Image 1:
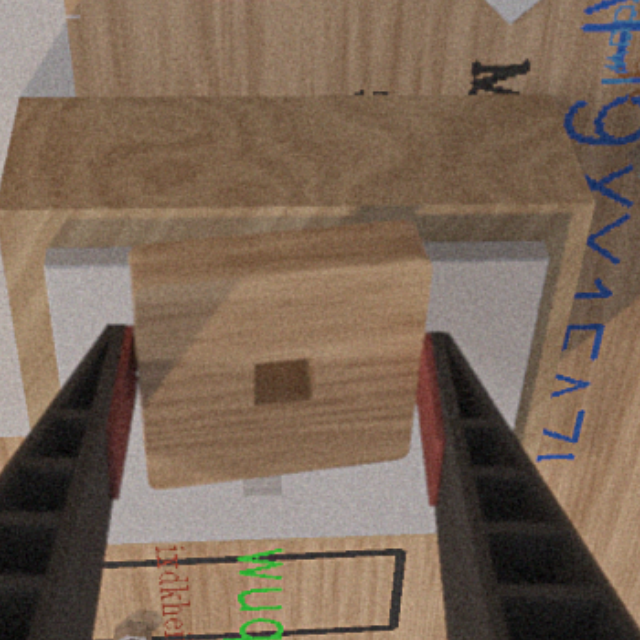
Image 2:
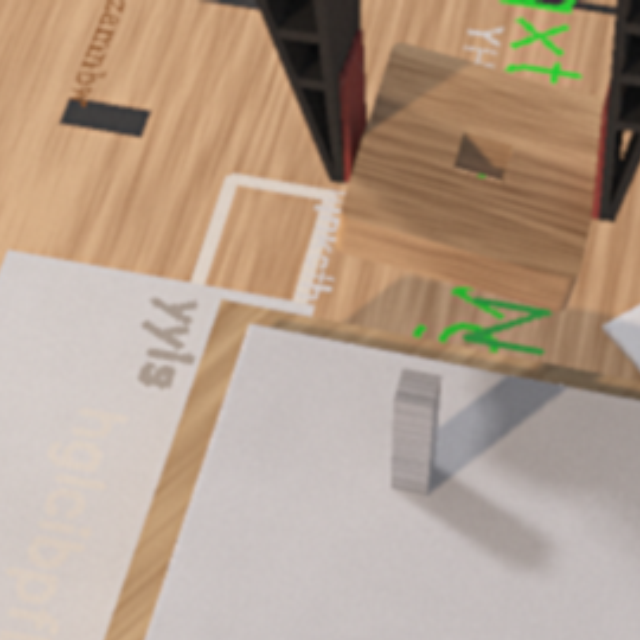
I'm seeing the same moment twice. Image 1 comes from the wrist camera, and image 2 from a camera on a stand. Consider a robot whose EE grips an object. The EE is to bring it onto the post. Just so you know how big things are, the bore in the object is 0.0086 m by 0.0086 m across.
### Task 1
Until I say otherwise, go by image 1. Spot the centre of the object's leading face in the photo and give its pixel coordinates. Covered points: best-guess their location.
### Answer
[272, 337]
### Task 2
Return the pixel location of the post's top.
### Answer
[262, 483]
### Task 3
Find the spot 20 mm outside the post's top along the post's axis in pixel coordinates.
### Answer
[266, 581]
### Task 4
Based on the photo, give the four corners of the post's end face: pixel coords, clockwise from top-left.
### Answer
[242, 471], [281, 469], [281, 495], [242, 496]
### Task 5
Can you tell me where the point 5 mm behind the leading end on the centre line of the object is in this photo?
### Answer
[278, 360]
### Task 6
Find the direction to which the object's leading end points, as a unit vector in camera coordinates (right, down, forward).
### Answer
[-0.19, -0.63, 0.76]
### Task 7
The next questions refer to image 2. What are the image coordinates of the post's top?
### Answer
[417, 387]
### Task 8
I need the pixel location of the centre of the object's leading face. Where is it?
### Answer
[473, 192]
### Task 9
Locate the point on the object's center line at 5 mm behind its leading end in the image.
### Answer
[478, 173]
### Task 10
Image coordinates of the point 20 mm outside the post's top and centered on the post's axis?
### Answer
[421, 313]
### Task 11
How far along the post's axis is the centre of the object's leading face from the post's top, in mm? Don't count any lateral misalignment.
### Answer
4.7 mm
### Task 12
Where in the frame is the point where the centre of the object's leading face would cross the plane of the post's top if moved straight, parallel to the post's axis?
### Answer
[471, 211]
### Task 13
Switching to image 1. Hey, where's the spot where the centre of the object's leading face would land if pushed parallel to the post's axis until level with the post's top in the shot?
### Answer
[271, 315]
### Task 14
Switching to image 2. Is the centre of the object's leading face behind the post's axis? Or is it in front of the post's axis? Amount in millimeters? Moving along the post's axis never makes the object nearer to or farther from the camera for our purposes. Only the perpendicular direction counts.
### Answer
38.0 mm behind
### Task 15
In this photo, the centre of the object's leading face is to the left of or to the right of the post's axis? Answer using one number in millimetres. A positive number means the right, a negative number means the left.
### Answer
6.9
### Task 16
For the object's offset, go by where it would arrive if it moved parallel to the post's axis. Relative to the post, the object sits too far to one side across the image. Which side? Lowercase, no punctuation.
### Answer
right
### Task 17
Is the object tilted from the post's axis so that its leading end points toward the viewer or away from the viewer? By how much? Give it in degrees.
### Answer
1° away
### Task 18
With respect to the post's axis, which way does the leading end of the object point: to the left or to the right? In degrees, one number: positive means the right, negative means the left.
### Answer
-7
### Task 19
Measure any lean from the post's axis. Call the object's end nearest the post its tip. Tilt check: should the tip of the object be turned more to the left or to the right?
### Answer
right
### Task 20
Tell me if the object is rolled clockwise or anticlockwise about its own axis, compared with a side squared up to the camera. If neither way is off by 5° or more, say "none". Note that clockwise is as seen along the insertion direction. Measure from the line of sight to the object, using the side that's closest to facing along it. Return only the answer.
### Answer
none
